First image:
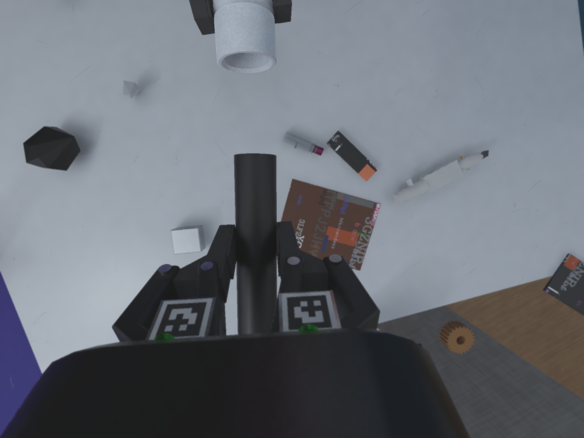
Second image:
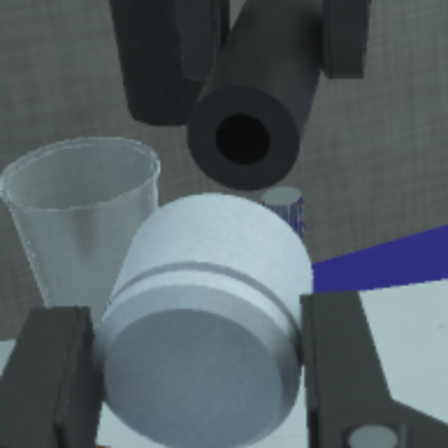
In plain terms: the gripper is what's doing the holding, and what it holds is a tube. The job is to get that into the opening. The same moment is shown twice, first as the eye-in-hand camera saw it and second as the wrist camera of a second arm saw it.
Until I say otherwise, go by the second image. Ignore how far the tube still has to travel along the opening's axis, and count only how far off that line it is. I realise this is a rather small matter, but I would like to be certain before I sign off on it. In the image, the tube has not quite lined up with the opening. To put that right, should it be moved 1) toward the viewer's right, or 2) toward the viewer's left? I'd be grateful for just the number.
1
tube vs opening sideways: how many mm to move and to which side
1.9 mm, right
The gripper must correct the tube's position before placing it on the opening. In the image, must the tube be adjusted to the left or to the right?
To the right
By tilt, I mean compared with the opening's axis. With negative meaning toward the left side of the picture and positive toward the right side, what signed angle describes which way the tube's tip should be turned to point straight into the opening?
+2°
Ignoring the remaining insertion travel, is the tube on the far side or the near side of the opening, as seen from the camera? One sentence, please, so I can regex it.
It is on the near side.
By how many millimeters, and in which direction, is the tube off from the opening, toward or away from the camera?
1.3 mm toward the camera
